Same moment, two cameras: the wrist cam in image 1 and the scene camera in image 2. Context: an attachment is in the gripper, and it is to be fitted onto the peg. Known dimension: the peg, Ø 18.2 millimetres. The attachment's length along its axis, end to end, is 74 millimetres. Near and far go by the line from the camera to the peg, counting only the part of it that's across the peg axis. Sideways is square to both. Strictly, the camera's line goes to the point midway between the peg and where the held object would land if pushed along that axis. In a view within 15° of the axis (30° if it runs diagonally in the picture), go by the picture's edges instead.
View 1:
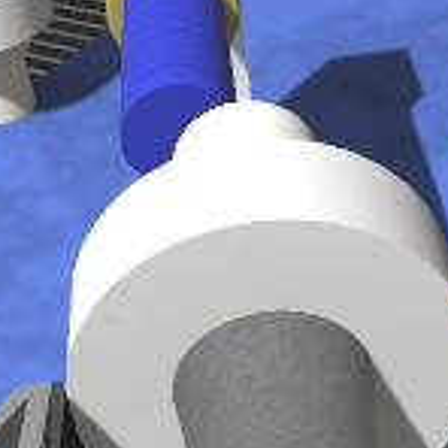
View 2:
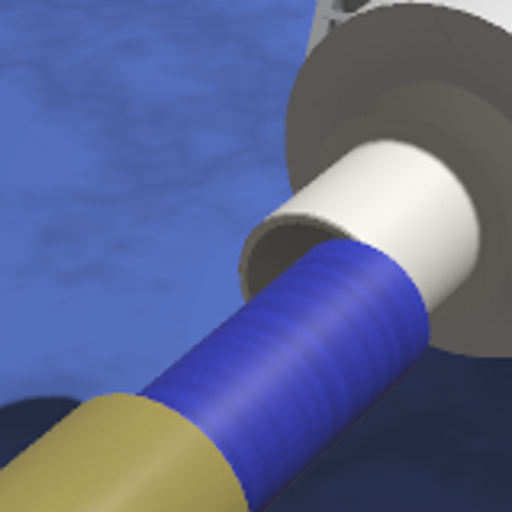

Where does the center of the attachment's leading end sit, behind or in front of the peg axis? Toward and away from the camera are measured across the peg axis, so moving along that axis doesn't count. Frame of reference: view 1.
Behind
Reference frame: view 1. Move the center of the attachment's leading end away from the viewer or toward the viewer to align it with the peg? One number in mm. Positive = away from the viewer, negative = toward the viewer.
-3
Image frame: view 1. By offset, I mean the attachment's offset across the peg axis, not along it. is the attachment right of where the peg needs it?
yes
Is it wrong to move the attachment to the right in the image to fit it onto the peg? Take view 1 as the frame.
Yes
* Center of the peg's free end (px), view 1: [180, 138]
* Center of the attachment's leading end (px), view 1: [246, 166]
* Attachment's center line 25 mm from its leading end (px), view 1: [259, 268]
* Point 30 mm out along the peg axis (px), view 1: [187, 257]
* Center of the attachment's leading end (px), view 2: [316, 298]
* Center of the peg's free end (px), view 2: [360, 311]
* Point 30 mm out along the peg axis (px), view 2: [482, 203]
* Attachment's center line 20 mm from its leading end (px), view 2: [399, 228]
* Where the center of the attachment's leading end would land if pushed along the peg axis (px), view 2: [293, 318]
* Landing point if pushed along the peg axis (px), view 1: [244, 148]
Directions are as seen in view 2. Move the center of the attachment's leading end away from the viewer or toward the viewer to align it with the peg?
Toward
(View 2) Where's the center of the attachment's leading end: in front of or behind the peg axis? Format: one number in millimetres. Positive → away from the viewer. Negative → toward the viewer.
9
